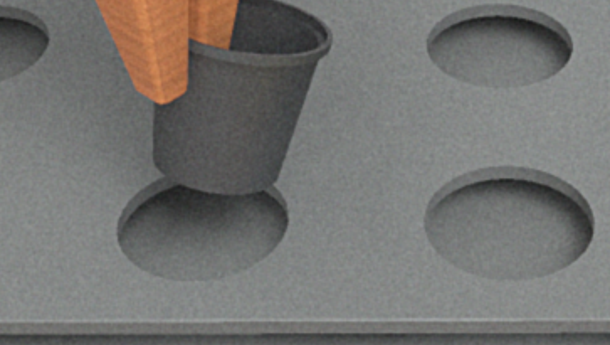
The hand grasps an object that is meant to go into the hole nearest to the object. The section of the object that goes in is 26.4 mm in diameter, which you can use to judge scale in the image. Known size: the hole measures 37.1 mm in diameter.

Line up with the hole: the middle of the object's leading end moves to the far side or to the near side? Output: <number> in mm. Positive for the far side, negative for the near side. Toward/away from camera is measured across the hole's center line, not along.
+5.3
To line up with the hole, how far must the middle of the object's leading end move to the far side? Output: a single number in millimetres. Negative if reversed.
+5.3
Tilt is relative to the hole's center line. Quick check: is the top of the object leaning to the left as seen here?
No.
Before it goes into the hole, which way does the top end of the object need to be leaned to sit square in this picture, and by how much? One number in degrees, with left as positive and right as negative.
15°
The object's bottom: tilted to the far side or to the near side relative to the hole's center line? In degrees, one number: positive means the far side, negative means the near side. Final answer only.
-13
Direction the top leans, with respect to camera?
Away from the camera.
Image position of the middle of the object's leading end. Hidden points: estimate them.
(216, 165)
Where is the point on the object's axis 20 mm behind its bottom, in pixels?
(232, 76)
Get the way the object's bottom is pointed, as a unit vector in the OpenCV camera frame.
[-0.21, 0.94, 0.29]
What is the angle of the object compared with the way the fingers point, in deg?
20
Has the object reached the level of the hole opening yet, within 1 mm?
no
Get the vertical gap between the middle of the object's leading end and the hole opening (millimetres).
19.3
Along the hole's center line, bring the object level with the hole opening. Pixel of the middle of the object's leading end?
(223, 235)
